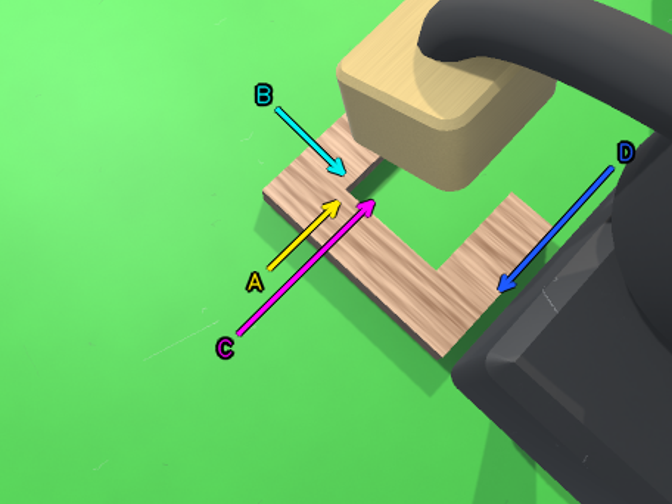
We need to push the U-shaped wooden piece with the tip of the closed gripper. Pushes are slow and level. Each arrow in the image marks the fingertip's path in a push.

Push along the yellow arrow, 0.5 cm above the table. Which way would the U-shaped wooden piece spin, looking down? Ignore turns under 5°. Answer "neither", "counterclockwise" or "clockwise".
clockwise
